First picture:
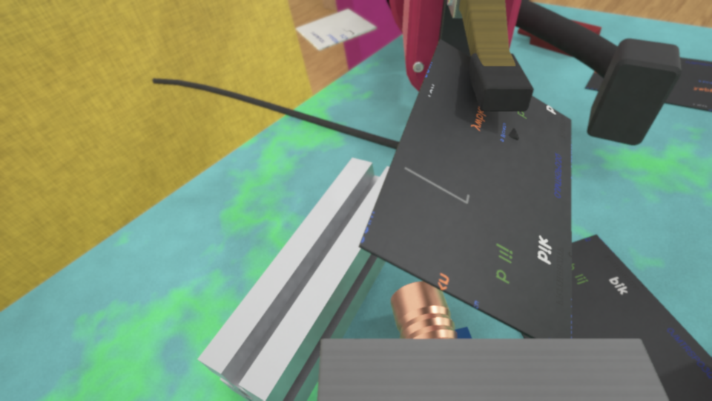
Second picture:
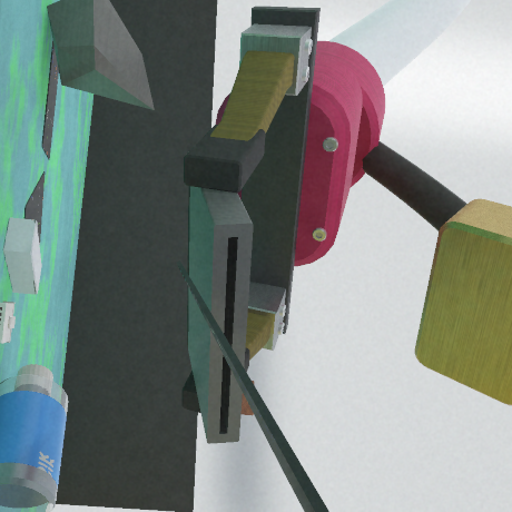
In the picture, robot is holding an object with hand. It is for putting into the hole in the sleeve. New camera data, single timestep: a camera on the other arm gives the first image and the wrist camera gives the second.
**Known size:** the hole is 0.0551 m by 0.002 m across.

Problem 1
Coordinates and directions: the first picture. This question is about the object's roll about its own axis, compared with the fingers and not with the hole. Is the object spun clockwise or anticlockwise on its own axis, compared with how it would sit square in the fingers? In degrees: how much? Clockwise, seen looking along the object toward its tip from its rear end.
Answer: Anticlockwise, 27°

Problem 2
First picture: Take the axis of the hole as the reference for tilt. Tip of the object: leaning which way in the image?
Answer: Left

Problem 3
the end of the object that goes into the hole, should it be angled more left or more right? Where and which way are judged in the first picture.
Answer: right

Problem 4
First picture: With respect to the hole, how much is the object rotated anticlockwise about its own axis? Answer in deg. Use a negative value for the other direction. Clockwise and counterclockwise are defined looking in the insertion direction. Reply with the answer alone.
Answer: 24
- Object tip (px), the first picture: [468, 304]
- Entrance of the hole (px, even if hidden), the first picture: [475, 346]
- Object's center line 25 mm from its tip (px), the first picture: [483, 216]
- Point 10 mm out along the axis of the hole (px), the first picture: [467, 300]
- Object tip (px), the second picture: [234, 371]
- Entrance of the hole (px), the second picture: [227, 344]
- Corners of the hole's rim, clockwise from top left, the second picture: [228, 239], [237, 238], [227, 432], [219, 433]
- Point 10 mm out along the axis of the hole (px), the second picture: [236, 374]
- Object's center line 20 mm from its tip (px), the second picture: [259, 416]
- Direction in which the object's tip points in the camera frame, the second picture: [-0.07, -0.14, 0.99]
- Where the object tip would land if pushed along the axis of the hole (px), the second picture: [226, 343]
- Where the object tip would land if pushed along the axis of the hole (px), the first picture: [476, 347]

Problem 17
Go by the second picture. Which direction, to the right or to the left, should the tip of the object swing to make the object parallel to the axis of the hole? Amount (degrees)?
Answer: Right, 6°

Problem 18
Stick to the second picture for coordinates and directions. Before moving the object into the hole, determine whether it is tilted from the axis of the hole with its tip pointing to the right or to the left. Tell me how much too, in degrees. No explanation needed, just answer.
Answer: Left, 6°
